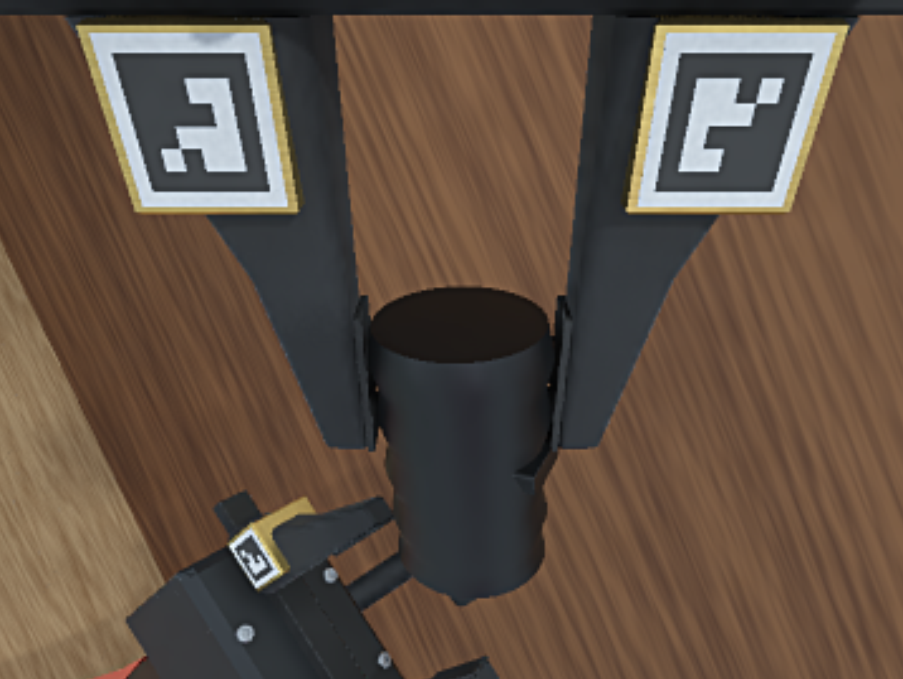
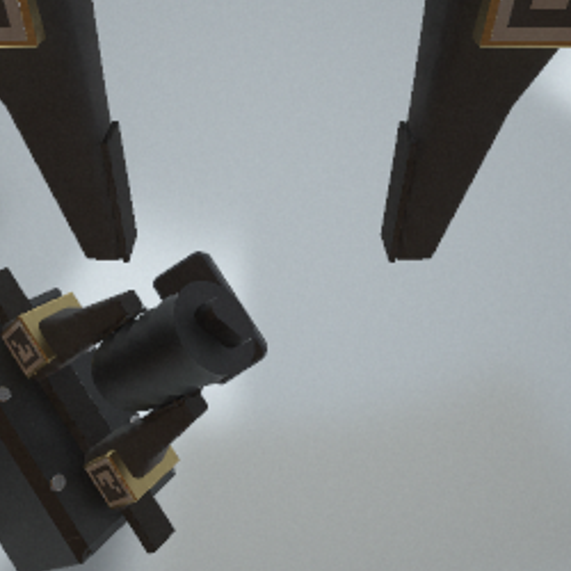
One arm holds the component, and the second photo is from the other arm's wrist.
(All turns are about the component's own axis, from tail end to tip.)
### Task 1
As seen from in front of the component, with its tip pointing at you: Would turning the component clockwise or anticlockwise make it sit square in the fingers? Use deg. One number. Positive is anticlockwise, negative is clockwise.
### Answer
-26

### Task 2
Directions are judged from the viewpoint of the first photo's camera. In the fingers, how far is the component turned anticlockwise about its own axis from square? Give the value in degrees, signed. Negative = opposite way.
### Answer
-26

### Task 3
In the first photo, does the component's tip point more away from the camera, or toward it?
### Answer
Away

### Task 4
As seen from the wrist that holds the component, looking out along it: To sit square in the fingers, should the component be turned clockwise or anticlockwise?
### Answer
Anticlockwise

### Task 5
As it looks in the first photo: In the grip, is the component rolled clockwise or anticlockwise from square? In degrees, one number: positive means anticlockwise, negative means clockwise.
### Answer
-26
